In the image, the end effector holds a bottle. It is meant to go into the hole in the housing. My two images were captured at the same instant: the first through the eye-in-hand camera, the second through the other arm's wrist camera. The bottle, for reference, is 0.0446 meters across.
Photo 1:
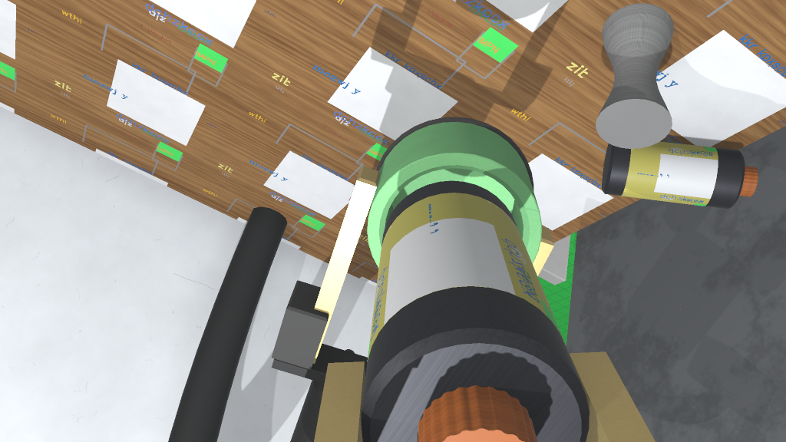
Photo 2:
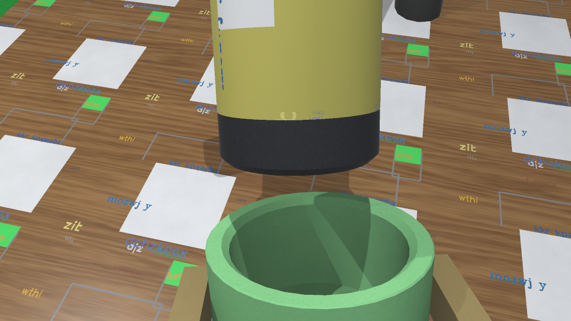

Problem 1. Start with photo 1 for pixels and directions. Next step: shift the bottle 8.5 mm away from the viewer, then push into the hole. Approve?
Not yet. Swing the bottle's tail end 3° to the left and 6° away from the viewer, pivoting on its leading end. Then make that move, and slide it straight in.
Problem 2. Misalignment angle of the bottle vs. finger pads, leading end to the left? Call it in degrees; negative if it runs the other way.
-1
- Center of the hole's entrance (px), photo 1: (453,234)
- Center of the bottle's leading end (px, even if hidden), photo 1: (449,243)
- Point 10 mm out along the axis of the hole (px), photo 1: (454,248)
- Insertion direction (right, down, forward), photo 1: [0.06, -0.45, 0.89]
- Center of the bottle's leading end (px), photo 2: (299,156)
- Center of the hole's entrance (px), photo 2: (318,236)
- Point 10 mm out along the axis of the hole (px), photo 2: (317,204)
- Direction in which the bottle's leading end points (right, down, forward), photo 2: [0.03, 0.97, 0.24]
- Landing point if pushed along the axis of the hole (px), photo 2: (300,224)
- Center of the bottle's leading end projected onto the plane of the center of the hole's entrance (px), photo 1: (449,214)
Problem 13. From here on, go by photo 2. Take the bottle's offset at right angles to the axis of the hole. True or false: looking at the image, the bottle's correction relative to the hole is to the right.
True
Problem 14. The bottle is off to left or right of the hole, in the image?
Left
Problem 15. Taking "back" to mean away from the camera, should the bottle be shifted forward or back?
forward
